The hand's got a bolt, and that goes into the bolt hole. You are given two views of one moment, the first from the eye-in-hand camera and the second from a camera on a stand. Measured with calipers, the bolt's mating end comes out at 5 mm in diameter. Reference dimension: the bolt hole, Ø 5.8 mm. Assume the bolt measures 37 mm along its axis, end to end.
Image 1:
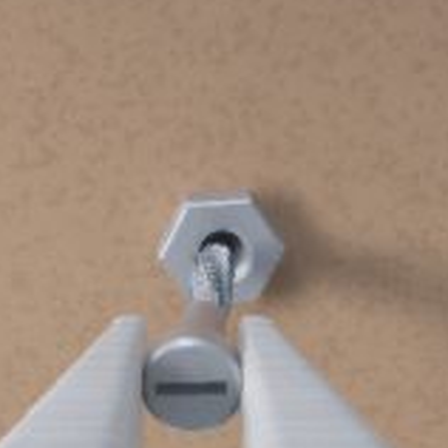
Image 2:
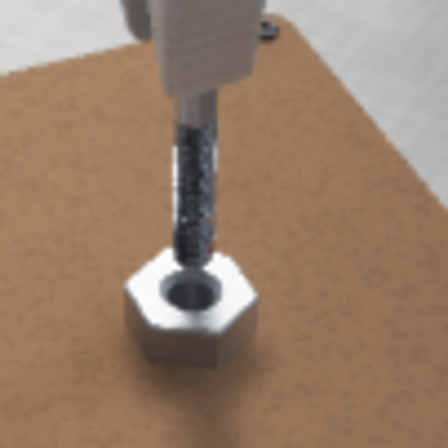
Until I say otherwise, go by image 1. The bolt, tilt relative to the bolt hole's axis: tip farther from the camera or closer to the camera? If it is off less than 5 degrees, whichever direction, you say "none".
none
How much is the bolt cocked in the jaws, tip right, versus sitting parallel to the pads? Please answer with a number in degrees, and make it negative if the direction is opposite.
4.7
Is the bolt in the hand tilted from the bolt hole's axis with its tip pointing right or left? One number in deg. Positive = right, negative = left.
4.6
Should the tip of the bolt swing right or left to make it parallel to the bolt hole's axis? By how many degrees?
4.6 degrees left
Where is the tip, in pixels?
x=216, y=262
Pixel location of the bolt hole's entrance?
x=222, y=255
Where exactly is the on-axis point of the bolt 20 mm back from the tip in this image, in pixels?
x=204, y=321
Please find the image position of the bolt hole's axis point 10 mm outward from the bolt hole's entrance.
x=224, y=282
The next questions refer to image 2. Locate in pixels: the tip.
x=192, y=258
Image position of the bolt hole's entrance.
x=191, y=289
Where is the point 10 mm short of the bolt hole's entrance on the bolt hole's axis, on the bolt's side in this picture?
x=193, y=224
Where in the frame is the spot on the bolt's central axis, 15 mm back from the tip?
x=195, y=151
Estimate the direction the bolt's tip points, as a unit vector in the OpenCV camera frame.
[-0.01, 0.87, 0.49]
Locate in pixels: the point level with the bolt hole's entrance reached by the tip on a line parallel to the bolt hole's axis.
x=191, y=284
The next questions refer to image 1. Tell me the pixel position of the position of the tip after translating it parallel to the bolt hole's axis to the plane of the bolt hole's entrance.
x=215, y=251
